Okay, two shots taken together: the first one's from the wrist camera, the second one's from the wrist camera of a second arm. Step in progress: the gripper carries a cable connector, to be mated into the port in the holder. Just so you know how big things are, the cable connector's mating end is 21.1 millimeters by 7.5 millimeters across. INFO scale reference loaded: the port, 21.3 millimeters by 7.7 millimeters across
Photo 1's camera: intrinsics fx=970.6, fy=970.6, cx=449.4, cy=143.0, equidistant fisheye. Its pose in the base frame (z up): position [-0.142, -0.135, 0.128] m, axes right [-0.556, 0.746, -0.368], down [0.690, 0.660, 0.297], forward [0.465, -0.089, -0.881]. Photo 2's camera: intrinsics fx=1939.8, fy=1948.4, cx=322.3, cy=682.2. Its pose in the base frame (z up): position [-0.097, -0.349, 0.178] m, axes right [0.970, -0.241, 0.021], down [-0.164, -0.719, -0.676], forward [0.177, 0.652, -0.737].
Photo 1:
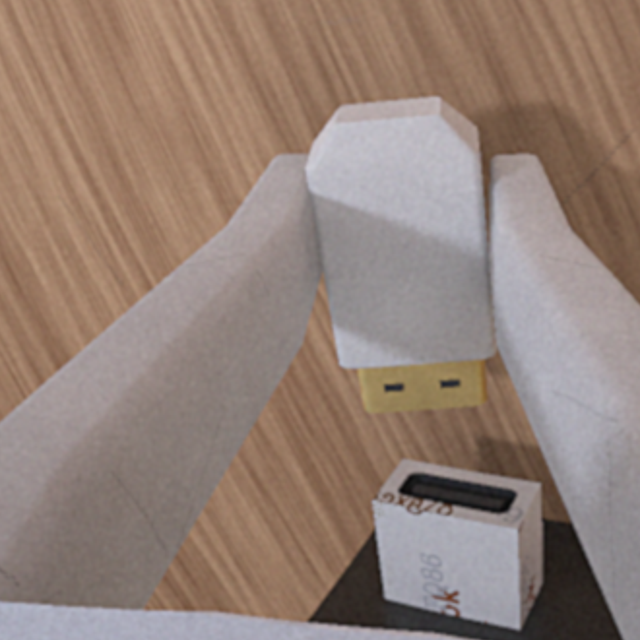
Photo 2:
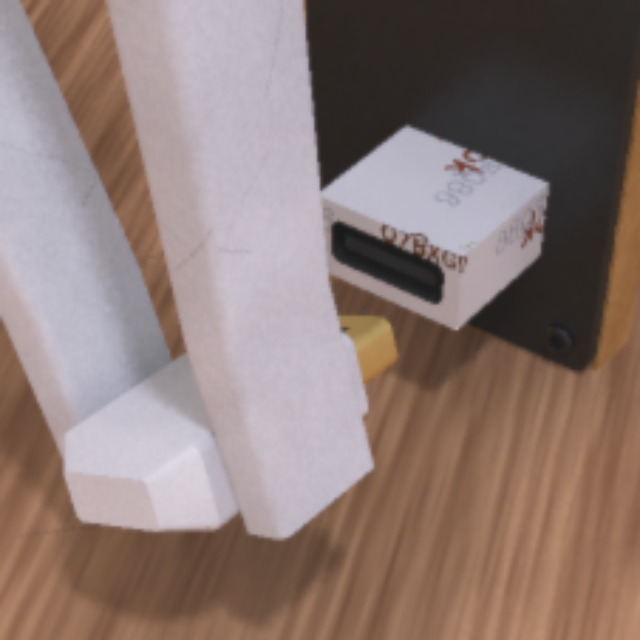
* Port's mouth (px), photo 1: (457, 492)
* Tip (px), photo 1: (425, 397)
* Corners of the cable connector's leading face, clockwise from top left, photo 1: (366, 388), (486, 379), (488, 405), (363, 414)
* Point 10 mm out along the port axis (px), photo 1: (454, 448)
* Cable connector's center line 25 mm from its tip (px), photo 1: (409, 272)
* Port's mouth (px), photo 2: (386, 262)
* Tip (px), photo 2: (338, 337)
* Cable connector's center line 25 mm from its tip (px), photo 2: (237, 410)
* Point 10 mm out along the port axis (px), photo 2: (349, 293)
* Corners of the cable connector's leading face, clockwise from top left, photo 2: (278, 312), (390, 316), (400, 364), (290, 357)
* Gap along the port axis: 19.5 mm
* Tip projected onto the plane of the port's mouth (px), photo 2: (411, 275)
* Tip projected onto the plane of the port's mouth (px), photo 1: (433, 486)
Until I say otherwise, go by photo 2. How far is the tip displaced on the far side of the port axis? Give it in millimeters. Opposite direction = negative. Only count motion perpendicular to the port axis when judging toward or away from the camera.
-2.6
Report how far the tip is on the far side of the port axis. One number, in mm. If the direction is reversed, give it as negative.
-2.6
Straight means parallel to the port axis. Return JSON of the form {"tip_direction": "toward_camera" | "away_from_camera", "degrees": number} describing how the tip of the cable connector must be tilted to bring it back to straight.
{"tip_direction": "toward_camera", "degrees": 4}
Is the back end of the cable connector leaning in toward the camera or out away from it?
toward
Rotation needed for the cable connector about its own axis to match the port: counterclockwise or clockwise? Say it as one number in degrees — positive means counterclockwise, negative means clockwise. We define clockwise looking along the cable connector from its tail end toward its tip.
-22
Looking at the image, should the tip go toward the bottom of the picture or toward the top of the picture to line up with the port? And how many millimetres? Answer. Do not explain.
4.0 mm up
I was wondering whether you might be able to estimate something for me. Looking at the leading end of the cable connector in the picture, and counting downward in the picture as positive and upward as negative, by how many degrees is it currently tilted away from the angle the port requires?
+3°
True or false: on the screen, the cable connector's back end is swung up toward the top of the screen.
True
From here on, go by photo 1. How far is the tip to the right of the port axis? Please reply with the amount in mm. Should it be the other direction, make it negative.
-4.2
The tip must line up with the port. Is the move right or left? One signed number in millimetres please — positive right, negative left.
4.2
